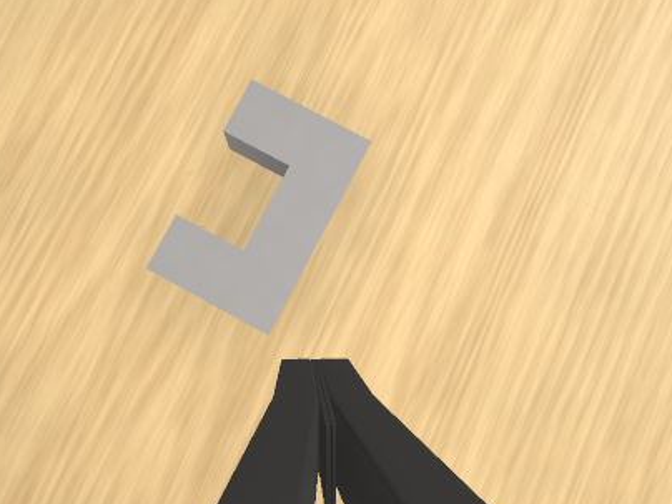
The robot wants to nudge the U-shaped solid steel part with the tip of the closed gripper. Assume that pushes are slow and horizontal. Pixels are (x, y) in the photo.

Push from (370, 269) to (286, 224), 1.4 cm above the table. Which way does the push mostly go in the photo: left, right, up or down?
left

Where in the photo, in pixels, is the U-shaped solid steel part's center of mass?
(269, 213)

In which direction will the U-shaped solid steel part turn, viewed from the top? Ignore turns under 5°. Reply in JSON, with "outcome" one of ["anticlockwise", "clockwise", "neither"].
{"outcome": "neither"}
